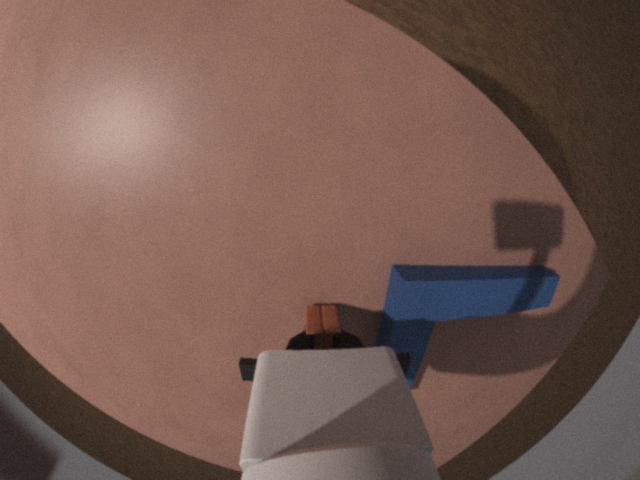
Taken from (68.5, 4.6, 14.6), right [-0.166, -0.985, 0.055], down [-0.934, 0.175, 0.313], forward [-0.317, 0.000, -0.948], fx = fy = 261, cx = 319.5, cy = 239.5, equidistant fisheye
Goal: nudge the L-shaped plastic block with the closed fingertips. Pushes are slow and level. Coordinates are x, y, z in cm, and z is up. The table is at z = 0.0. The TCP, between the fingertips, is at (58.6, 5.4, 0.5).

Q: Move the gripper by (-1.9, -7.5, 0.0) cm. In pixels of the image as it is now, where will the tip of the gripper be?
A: (427, 315)

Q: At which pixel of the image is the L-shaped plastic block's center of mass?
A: (455, 317)

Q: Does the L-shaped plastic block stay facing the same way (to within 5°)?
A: Yes
